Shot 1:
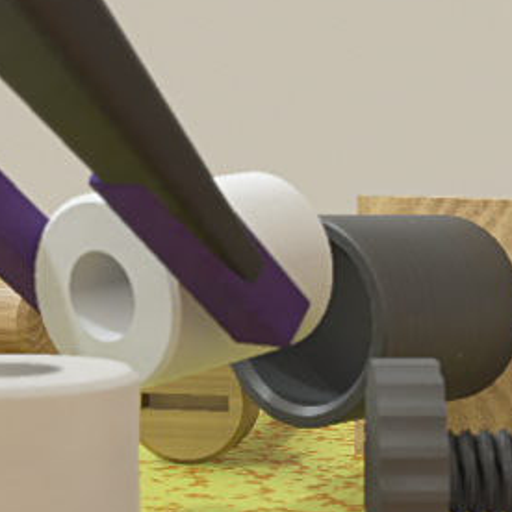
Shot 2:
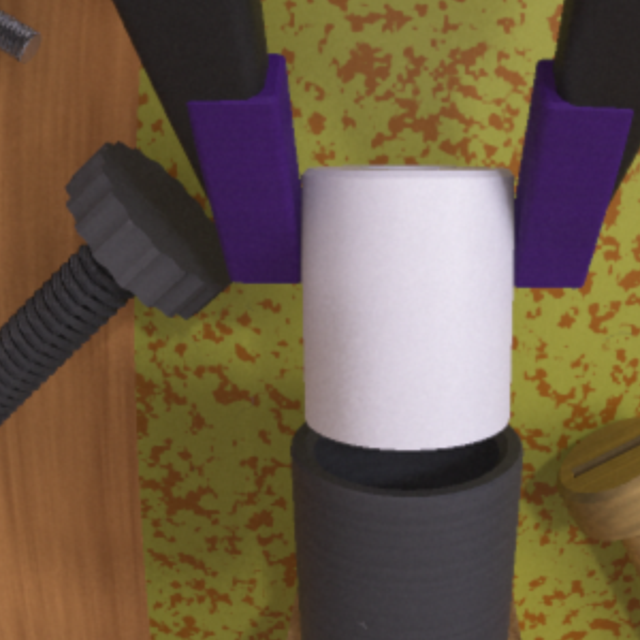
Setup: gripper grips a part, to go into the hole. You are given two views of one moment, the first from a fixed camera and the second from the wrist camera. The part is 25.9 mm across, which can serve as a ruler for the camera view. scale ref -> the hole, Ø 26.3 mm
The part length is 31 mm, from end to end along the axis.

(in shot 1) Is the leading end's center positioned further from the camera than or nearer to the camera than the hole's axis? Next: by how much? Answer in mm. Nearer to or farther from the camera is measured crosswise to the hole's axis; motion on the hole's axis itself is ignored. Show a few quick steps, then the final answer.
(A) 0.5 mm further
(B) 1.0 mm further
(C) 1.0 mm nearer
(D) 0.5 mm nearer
Shot 1: leading end at (262, 261), hole at (299, 322)
Shot 2: leading end at (407, 414), hole at (407, 440)
Let g be the gap along the axis, d the offset away from shot 1's camera, and s the offset downward in shot 1
s ≈ -9.6 mm
In shot 1 it looks 4.4 mm out along the axis: 0.65 g + 0.76 d + 0.03 s = 4.4
In shot 2 it looks 3.3 mm out along the axis: 0.9 g + 0.05 d + 0.44 s = 3.3
Solving: g = 8.4 mm, d = -1.0 mm
Final answer: C
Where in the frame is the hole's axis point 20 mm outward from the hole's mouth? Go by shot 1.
(206, 332)
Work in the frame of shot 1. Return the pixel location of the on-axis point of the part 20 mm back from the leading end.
(164, 282)
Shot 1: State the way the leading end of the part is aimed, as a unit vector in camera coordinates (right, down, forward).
[0.52, -0.21, 0.83]
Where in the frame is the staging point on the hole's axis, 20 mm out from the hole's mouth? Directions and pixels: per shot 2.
(409, 306)
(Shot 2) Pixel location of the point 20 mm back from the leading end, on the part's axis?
(407, 259)
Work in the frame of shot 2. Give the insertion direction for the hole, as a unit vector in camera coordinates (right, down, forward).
[-0.02, 0.97, 0.24]
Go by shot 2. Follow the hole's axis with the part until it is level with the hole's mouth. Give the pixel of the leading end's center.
(406, 473)
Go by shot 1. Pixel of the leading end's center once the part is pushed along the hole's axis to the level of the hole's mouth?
(299, 259)
